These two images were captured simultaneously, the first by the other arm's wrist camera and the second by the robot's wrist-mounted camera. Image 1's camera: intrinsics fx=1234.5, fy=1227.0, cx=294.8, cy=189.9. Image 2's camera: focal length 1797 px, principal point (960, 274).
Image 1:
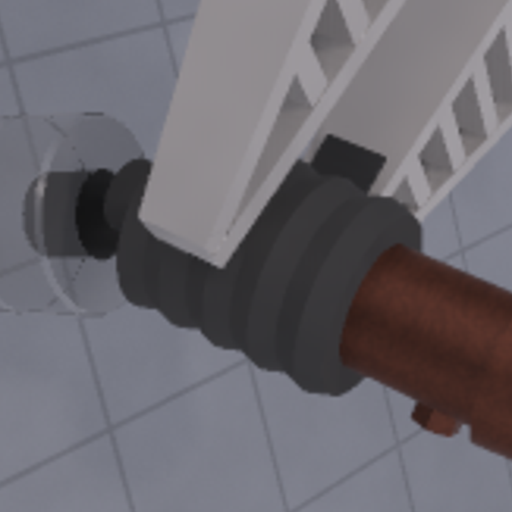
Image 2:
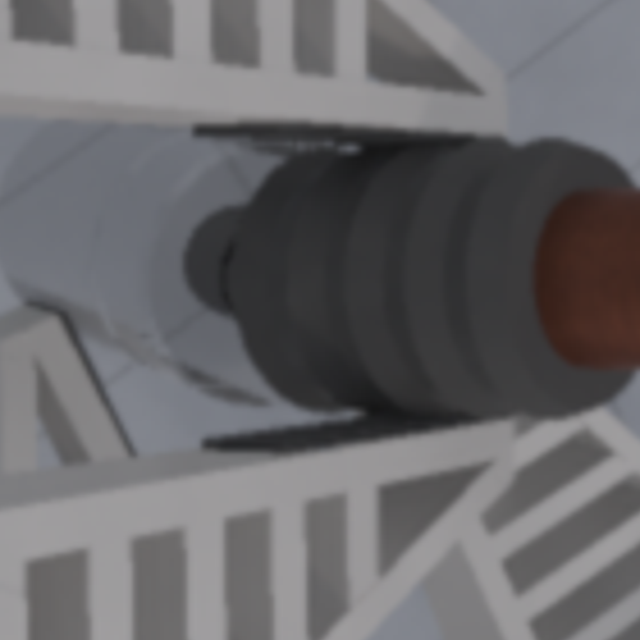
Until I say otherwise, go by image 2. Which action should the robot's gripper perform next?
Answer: Swing the held component's rear end 14 deg down in the image and 16 deg toward the camera, pivoting on its tip. Move the held component 0.7 mm up in the image and 1.8 mm away from the camera. Then slide it straight in.
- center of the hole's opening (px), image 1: (103, 214)
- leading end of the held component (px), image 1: (128, 192)
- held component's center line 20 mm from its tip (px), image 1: (337, 288)
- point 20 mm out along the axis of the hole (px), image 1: (327, 216)
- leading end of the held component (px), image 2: (264, 281)
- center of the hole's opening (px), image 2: (279, 273)
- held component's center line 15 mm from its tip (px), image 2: (466, 279)
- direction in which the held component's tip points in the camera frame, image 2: [-0.92, 0.01, 0.39]
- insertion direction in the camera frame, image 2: [-0.73, -0.16, 0.66]
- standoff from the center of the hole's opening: 1.9 mm
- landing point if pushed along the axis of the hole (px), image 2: (249, 275)
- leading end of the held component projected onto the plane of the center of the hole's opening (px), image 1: (108, 192)

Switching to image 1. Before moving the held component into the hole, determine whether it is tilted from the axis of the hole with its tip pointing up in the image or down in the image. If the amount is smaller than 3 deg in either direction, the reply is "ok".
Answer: up

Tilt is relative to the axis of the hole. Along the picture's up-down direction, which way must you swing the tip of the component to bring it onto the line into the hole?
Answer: Downward
